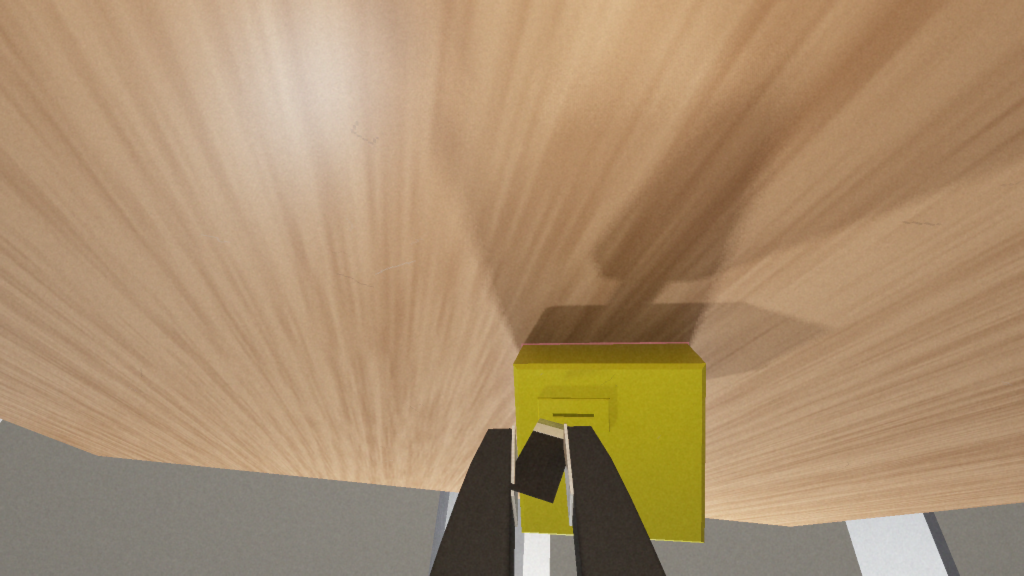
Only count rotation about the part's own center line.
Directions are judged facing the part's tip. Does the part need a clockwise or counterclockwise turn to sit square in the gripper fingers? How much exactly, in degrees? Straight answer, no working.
12° clockwise
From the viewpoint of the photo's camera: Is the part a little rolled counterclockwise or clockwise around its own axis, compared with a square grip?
Clockwise
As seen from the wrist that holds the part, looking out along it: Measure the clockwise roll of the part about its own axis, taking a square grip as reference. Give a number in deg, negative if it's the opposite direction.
12
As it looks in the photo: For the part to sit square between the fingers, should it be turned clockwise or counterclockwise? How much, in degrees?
12° counterclockwise
